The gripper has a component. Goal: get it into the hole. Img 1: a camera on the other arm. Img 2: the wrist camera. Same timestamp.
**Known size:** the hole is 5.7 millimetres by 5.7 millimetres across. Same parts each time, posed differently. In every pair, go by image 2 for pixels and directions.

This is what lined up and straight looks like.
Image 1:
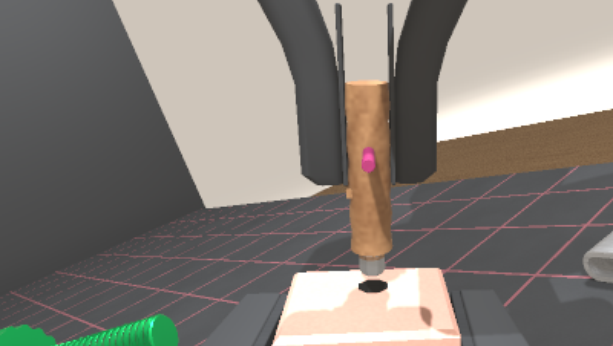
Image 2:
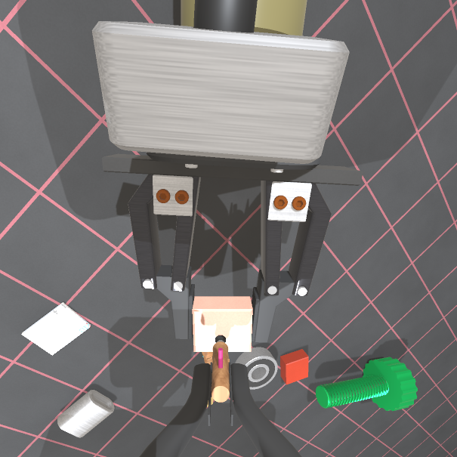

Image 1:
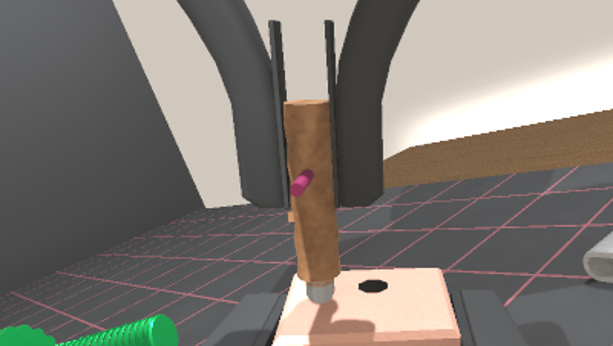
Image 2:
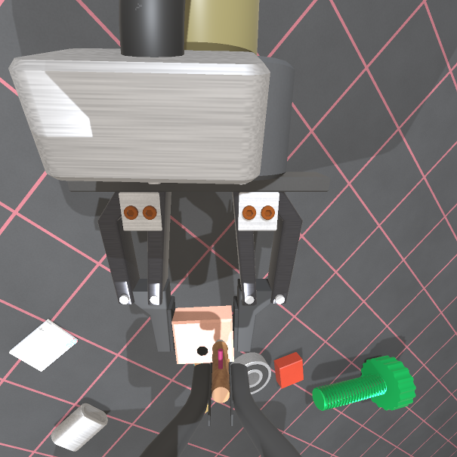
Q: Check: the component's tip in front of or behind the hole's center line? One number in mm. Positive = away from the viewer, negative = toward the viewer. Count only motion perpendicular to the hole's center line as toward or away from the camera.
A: -6.2

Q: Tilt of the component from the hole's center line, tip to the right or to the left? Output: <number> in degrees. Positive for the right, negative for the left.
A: -1

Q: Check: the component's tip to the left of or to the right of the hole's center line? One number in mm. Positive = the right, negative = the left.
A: +9.2

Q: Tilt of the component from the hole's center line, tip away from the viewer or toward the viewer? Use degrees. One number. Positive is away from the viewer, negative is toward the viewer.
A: -1
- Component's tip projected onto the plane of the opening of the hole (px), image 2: [220, 341]
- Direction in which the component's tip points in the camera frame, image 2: [-0.01, -0.37, 0.93]

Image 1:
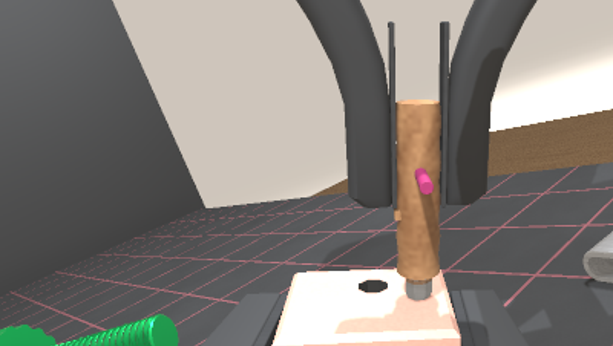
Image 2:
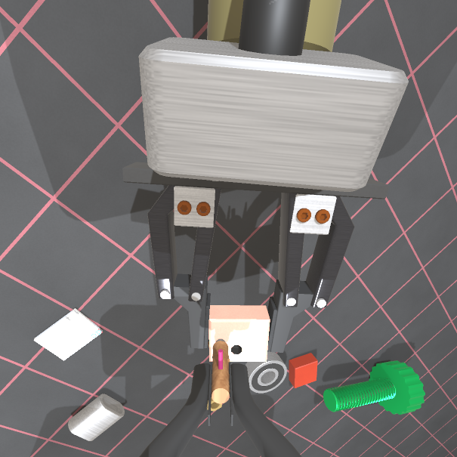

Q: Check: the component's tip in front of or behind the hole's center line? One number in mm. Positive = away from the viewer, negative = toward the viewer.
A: -5.6

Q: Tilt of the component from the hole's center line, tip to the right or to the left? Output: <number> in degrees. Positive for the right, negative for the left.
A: 0

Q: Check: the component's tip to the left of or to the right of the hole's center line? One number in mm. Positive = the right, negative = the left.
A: -8.3

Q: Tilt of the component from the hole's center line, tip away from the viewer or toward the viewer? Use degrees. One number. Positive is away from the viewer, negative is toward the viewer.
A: -2
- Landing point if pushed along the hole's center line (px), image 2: [220, 341]
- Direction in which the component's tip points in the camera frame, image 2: [0.00, -0.39, 0.92]

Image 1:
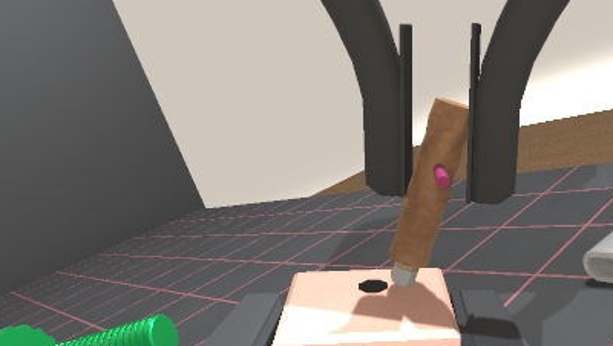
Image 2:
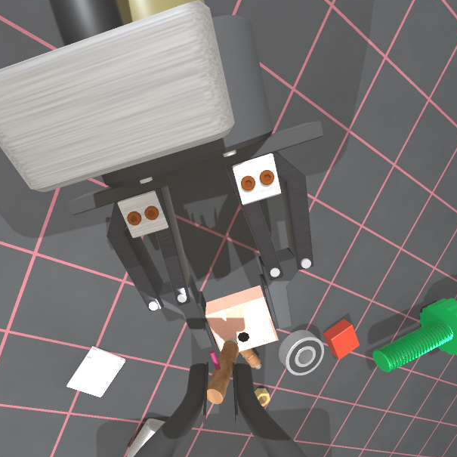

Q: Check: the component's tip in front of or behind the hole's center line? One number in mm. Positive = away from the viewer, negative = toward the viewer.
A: +1.4

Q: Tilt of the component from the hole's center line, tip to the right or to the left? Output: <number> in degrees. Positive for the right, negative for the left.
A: +16

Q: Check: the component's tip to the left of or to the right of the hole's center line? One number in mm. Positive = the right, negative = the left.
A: -5.5

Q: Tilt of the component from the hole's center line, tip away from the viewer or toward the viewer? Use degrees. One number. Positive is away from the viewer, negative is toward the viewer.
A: -5
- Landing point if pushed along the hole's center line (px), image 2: [233, 340]
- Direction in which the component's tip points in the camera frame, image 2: [0.26, -0.42, 0.87]
